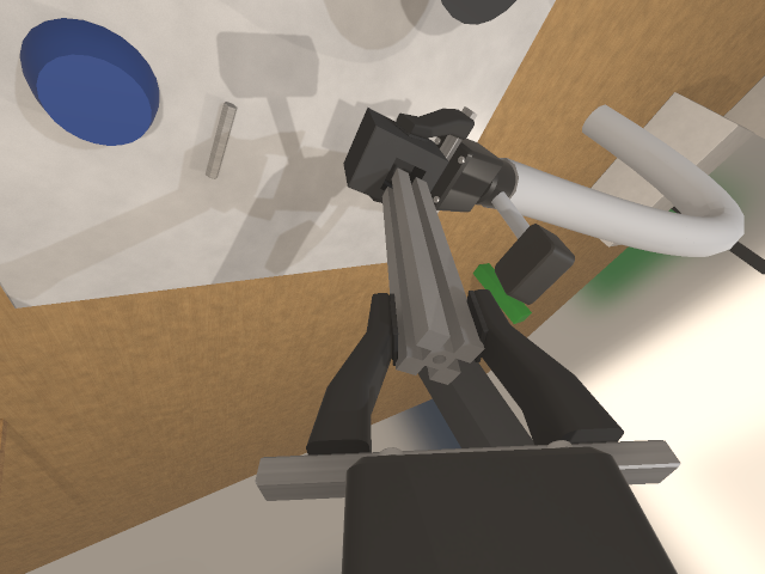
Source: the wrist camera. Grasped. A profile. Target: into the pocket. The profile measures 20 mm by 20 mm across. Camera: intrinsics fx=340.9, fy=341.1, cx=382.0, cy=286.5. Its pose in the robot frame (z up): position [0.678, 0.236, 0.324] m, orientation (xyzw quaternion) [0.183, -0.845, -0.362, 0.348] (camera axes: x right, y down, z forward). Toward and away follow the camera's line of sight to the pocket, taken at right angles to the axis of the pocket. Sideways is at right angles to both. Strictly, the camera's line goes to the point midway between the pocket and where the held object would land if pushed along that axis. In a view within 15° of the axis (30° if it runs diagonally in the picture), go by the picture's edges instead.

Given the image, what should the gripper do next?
Swing the profile's tail end 5° right and 6° away from the camera, pivoting on its leading end. Move the profile 2 mm right and 3 mm towards the camera. Then slide it straight in.
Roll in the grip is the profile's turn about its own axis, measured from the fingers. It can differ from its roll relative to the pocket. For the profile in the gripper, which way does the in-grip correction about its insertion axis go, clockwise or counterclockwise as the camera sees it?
counterclockwise
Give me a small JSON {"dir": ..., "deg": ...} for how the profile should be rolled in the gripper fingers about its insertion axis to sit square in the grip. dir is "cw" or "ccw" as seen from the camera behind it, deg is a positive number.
{"dir": "ccw", "deg": 28}
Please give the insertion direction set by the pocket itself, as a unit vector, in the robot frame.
[-0.38, 0.00, -0.92]
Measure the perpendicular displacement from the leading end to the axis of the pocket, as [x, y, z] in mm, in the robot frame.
[1.2, -3.0, -0.5]
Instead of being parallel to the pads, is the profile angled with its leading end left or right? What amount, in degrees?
0°
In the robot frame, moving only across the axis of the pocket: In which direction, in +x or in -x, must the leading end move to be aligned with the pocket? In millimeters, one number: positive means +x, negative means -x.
1
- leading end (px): (404, 189)
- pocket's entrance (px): (403, 180)
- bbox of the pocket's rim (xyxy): [380, 157, 426, 200]
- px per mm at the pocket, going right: 1.6
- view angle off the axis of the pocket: 28°
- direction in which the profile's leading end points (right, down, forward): [-0.03, -0.63, 0.78]
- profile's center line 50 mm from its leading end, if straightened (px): (424, 234)
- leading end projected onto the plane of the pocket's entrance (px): (402, 185)
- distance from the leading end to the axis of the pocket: 3 mm
